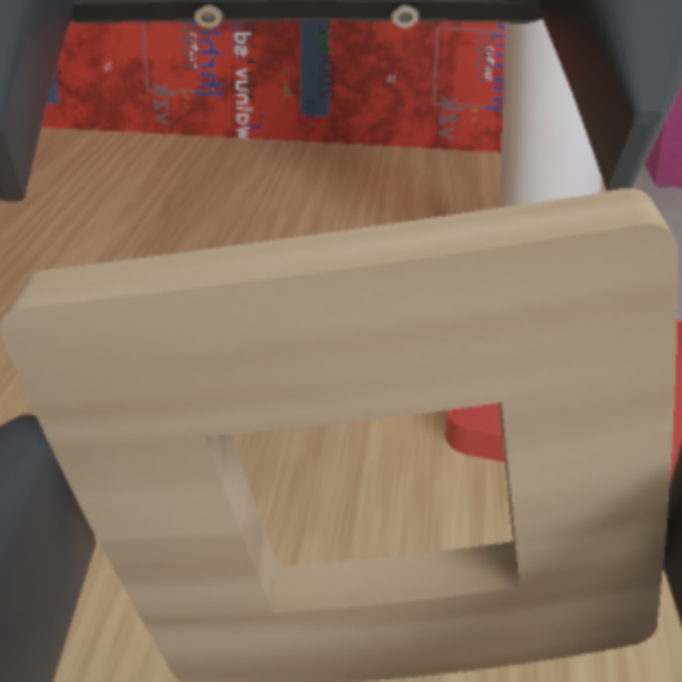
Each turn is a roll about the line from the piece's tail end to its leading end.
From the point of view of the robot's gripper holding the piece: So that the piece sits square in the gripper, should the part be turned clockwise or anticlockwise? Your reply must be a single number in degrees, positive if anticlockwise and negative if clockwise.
-9
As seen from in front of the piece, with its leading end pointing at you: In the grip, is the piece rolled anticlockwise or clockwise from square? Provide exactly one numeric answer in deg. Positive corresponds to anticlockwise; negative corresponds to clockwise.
-9
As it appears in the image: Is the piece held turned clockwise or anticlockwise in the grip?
anticlockwise
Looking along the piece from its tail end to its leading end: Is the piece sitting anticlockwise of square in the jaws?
yes
